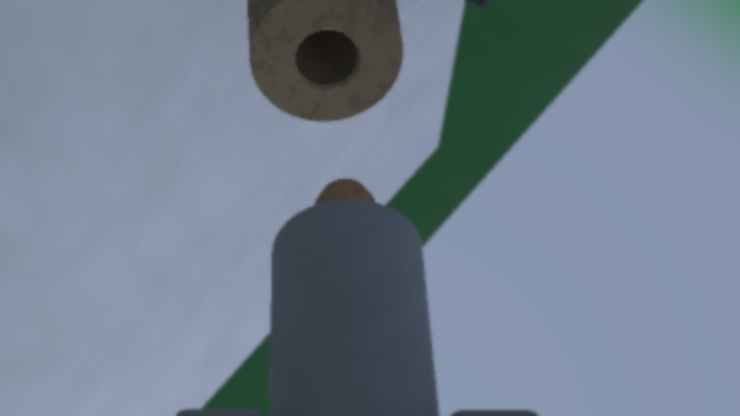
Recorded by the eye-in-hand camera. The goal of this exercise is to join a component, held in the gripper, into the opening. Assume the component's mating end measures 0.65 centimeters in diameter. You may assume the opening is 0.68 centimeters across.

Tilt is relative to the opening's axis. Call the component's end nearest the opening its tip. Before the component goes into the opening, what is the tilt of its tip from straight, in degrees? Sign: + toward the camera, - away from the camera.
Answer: -5.5°

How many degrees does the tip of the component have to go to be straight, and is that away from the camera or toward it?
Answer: 5.5°, toward the camera

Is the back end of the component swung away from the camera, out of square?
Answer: No

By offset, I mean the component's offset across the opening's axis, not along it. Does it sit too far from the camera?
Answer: Yes.

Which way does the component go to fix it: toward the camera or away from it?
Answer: Toward the camera, 4.8 mm.

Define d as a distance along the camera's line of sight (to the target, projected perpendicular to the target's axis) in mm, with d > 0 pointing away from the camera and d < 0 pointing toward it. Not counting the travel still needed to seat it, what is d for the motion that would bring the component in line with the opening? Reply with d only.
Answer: -4.8

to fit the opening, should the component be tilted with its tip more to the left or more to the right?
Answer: left
